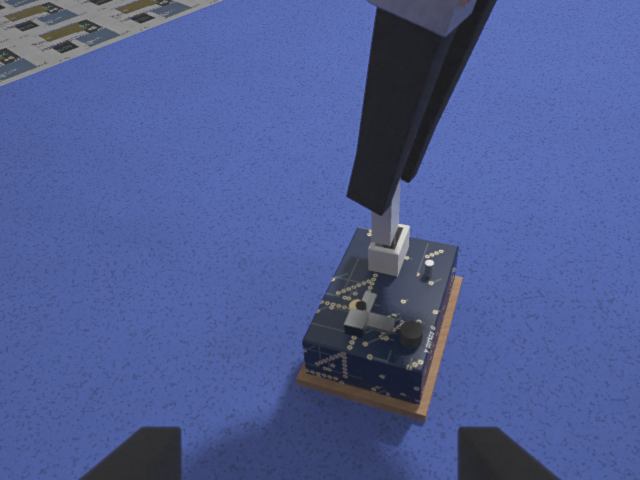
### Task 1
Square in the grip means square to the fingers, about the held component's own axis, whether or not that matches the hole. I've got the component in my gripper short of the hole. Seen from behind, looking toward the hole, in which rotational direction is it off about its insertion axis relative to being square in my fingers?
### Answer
Counter-clockwise
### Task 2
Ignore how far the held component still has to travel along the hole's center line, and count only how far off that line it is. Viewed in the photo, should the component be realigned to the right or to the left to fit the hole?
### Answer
Right
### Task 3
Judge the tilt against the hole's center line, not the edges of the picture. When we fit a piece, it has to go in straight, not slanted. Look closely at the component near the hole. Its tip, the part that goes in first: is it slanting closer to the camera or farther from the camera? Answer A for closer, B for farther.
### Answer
A
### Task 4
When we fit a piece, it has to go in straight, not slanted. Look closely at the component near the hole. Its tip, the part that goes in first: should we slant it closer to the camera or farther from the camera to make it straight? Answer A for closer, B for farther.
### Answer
B
